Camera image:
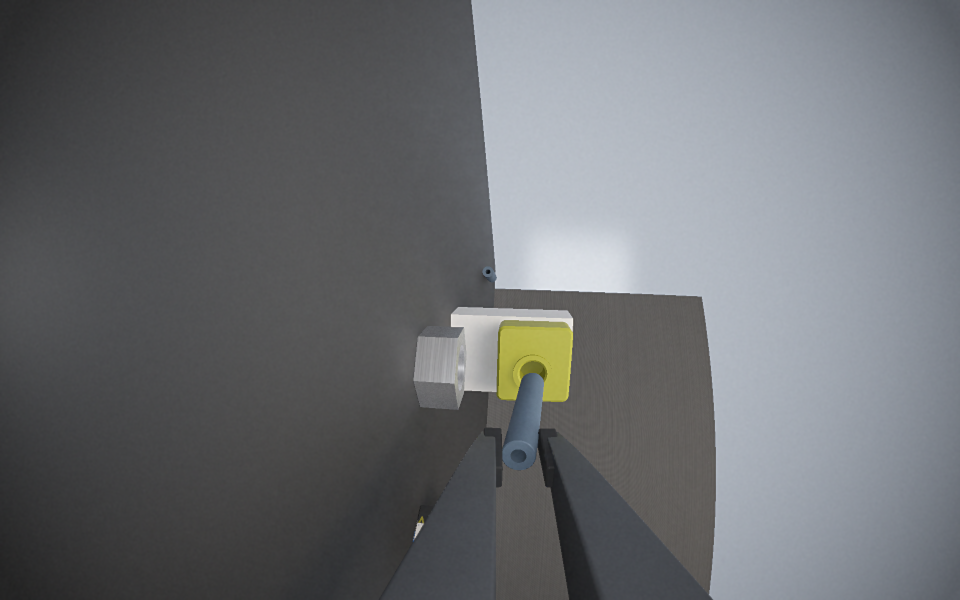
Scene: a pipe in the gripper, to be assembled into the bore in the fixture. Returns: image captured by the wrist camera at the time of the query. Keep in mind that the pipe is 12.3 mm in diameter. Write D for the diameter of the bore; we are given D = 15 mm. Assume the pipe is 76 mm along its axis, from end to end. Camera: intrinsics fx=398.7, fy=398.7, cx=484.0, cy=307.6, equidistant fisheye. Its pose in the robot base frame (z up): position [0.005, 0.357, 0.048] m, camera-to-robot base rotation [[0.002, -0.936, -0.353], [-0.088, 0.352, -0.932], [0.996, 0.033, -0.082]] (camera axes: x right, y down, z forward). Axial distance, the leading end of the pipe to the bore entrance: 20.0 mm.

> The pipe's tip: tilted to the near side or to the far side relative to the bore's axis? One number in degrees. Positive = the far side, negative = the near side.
1
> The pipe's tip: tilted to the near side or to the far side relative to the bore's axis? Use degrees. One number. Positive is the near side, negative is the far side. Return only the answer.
-1
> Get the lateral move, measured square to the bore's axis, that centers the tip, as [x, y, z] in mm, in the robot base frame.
[-1.3, 0.3, 0.8]
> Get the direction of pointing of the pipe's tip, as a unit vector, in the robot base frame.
[-0.20, -0.98, 0.09]
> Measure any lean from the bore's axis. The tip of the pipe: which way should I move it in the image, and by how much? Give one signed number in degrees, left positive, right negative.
5°
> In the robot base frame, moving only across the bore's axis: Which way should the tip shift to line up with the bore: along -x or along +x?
-x
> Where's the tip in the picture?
(532, 383)
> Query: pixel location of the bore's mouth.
(532, 374)
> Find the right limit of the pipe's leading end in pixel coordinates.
(543, 383)
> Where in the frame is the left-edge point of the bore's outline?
(519, 375)
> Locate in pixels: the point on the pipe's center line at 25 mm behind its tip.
(528, 401)
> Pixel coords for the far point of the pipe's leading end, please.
(533, 394)
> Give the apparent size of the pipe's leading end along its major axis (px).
23
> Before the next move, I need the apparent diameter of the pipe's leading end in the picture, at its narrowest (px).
22
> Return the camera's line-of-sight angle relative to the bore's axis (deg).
19
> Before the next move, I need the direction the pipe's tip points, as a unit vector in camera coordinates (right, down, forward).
[0.17, -0.15, 0.97]
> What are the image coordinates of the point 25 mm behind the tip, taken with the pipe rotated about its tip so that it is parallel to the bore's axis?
(533, 402)
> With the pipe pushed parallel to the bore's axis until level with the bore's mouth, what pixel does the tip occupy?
(531, 371)
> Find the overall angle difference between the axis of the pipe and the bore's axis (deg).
5
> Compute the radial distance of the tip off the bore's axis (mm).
1.5
